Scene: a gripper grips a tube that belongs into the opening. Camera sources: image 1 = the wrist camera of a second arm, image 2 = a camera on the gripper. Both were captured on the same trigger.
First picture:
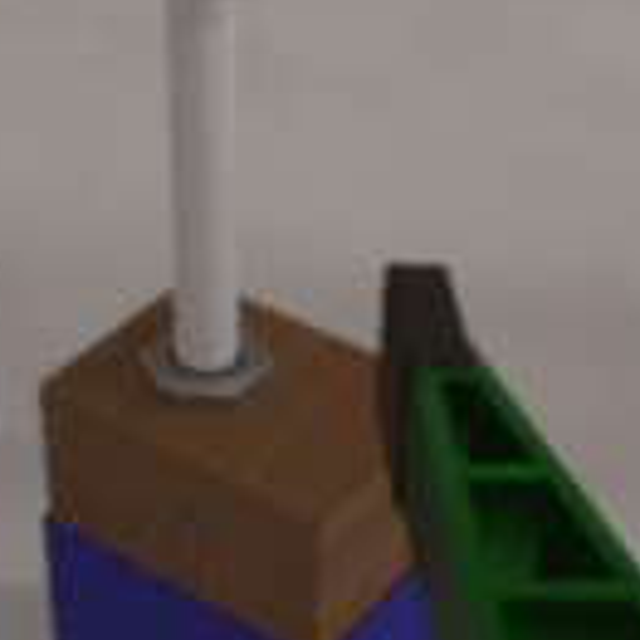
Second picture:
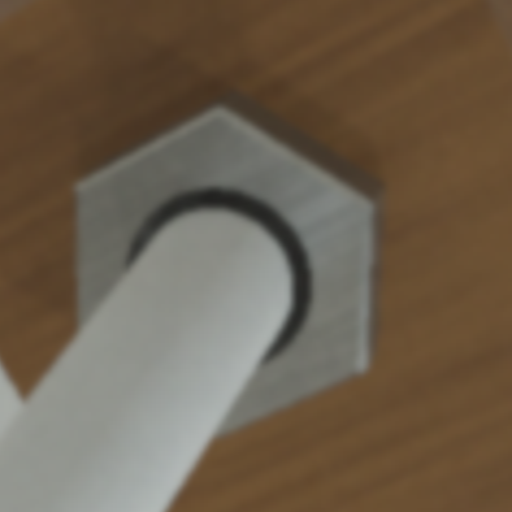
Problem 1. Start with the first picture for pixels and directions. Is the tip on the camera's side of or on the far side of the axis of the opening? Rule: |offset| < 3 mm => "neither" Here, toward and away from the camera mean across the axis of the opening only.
neither
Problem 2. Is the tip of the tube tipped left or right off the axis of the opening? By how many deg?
0°
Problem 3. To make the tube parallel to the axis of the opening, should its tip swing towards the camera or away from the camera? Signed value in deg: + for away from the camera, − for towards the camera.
0
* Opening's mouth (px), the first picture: (206, 355)
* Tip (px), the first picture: (206, 352)
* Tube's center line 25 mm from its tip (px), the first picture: (203, 233)
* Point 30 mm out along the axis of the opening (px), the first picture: (203, 211)
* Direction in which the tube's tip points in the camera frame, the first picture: [0.03, 0.85, 0.53]
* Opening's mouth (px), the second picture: (218, 281)
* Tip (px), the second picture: (215, 285)
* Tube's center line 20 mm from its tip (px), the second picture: (131, 404)
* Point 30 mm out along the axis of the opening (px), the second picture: (85, 468)
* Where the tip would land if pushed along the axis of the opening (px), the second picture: (218, 281)
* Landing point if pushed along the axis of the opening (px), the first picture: (206, 355)
